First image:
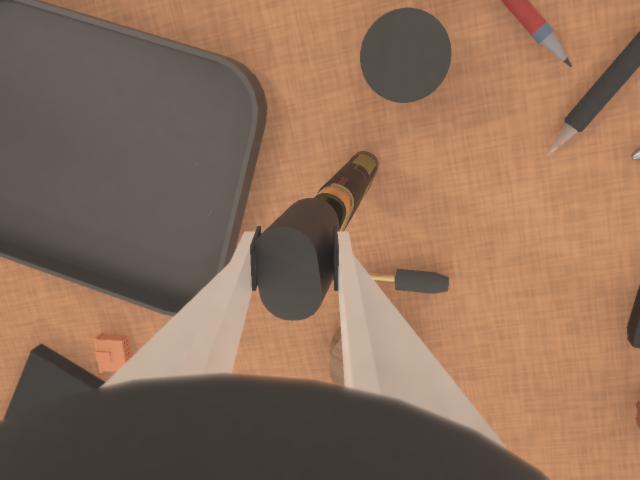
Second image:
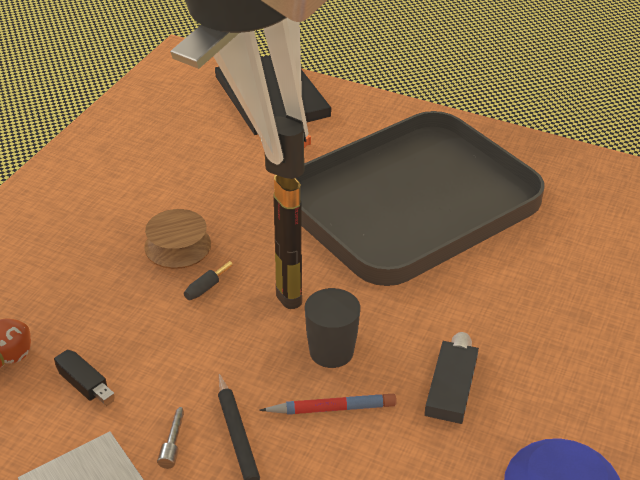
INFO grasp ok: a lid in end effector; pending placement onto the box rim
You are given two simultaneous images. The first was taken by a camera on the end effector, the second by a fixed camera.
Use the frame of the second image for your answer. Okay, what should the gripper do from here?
Roll the lid 30° clockwise, as seen from its rear end. Shift the lid 1.3 mm right and 2.1 mm closer to the camera. Then push it straight on.
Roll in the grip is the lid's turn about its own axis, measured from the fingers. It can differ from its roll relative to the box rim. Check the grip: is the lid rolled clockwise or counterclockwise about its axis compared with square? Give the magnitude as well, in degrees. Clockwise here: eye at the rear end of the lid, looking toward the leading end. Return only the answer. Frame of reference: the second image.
Counterclockwise, 8°
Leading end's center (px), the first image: [314, 237]
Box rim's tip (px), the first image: [322, 224]
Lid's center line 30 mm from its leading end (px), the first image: [289, 272]
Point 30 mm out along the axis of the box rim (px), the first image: [301, 251]
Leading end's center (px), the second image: [284, 168]
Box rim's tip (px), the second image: [287, 181]
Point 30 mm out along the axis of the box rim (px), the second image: [286, 142]
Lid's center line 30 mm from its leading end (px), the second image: [283, 128]
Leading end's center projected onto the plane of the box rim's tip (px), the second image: [285, 179]
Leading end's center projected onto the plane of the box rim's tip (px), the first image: [319, 231]
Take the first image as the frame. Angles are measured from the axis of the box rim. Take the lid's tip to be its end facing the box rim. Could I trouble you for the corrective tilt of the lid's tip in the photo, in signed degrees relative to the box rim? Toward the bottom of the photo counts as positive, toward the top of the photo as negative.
+2°
